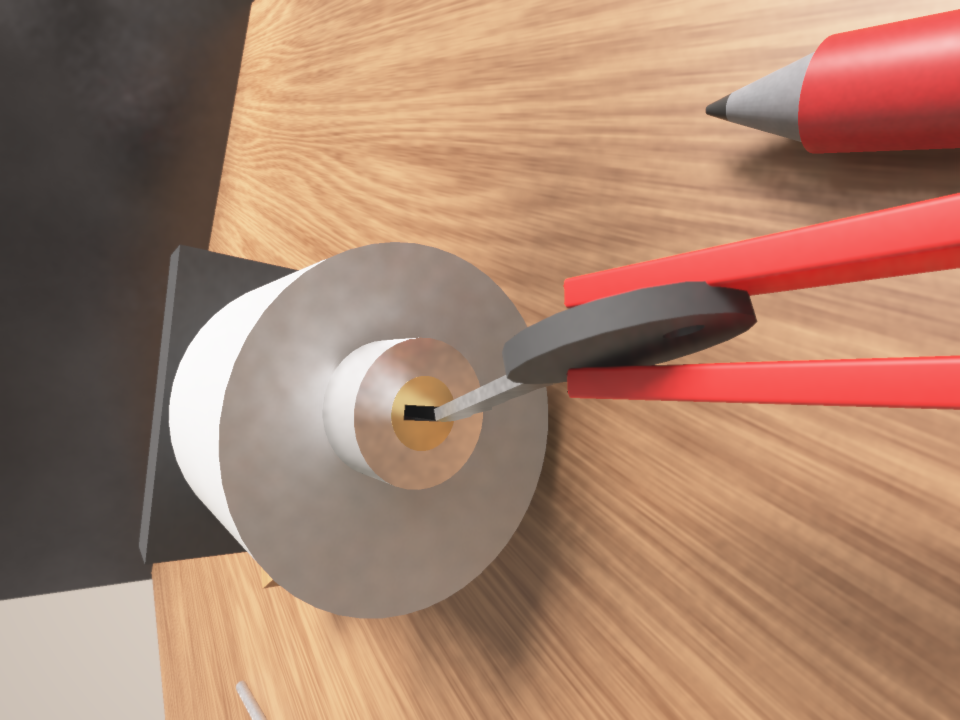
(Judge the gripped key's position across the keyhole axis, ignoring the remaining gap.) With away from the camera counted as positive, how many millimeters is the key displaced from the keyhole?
3.2 mm

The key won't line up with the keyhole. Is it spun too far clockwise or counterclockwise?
It's spun 7° too far counterclockwise.

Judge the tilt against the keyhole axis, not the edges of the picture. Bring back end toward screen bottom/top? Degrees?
Toward screen bottom, 14°

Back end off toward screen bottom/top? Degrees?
Toward screen top, 14°

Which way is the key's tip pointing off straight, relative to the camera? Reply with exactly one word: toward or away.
away

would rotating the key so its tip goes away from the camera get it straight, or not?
no
